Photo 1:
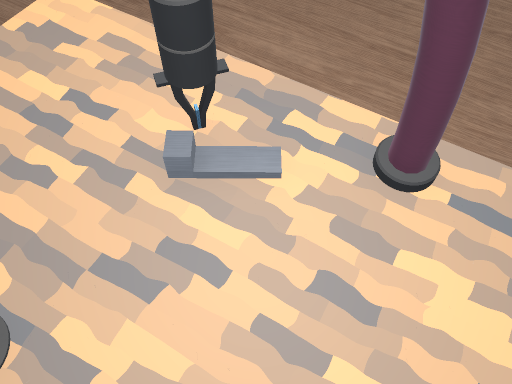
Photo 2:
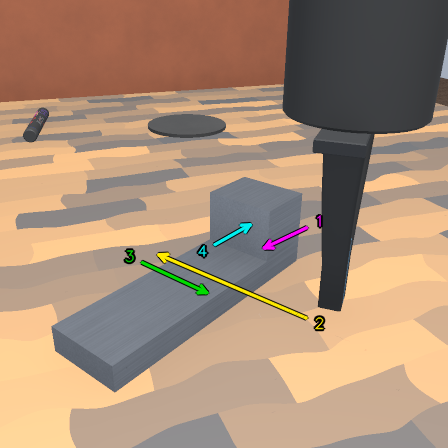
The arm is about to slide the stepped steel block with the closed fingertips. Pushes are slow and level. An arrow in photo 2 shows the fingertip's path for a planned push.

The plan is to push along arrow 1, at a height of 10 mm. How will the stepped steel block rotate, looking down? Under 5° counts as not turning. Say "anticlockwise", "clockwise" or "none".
none
